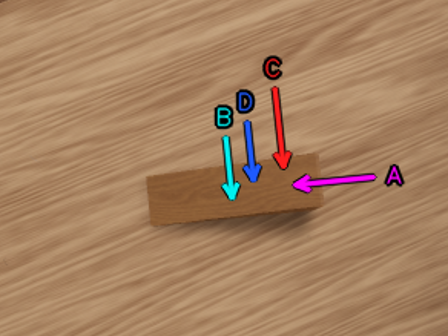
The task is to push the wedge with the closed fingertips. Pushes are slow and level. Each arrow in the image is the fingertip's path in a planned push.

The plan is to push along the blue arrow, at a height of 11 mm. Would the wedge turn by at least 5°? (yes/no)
no
